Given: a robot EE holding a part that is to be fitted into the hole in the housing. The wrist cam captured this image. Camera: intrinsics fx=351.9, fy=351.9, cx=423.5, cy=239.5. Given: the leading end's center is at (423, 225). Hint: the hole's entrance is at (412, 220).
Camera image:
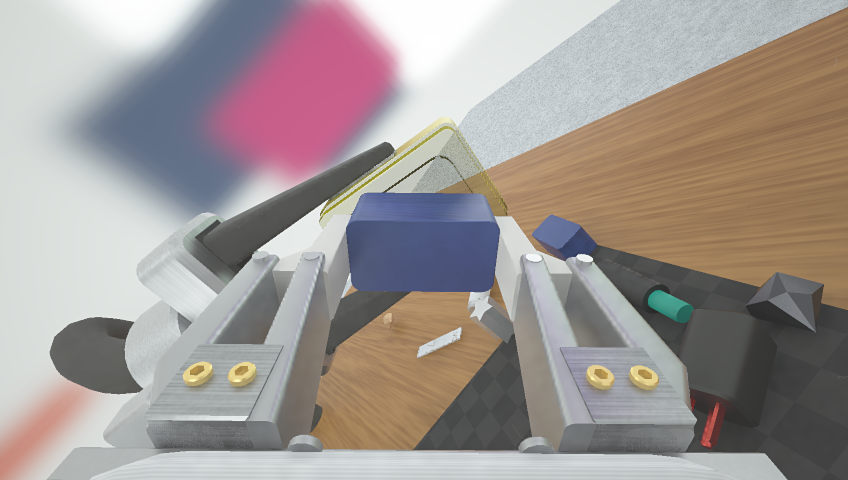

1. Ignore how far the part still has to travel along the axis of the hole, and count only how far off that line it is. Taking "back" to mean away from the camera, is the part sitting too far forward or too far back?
too far forward
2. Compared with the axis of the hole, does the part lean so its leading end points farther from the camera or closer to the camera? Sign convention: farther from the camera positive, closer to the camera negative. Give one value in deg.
0.0
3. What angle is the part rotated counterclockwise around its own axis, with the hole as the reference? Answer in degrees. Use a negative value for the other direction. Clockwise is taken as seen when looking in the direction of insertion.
-35.9
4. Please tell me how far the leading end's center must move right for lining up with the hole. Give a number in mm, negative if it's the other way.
-5
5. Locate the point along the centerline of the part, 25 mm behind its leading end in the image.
(422, 253)
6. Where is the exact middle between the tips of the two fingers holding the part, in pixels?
(422, 236)
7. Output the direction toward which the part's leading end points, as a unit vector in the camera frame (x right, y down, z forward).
[0.00, -0.46, 0.89]
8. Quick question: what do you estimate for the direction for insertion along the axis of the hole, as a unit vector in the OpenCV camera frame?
[0.00, -0.46, 0.89]
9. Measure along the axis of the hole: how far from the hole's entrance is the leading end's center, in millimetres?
13 mm
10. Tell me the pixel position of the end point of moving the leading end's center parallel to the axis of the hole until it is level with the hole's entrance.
(423, 214)
